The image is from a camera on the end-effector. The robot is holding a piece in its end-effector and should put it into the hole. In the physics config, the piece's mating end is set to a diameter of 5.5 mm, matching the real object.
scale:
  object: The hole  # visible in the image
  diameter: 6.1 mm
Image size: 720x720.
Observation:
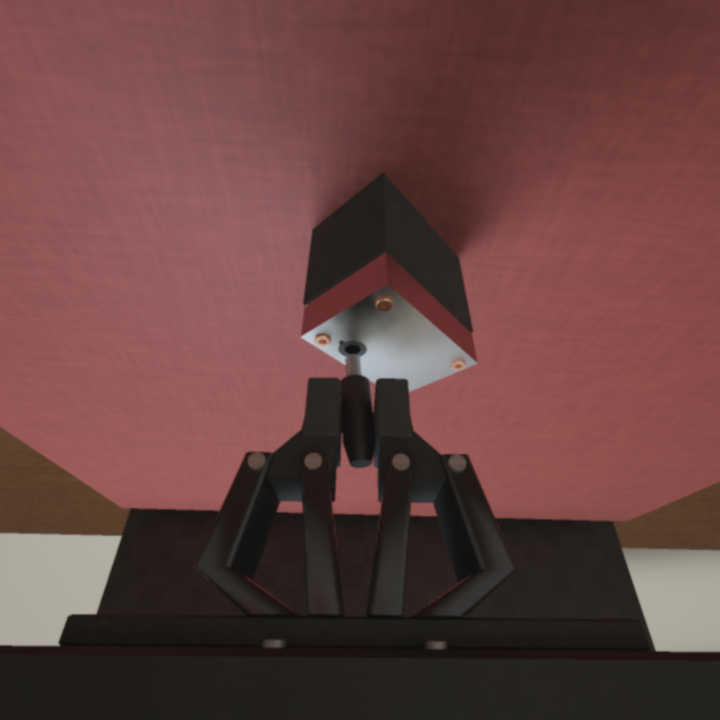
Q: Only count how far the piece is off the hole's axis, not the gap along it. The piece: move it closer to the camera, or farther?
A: Farther
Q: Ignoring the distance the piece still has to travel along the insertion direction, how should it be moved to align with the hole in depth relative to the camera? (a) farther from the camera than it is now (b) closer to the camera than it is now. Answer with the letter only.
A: a
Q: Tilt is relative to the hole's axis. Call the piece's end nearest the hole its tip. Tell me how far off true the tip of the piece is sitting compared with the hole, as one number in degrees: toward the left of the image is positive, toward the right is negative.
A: 5°
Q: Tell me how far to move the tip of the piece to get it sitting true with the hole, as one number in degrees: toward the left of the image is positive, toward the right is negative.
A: -5°
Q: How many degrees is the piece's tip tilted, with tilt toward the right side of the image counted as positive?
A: -5°
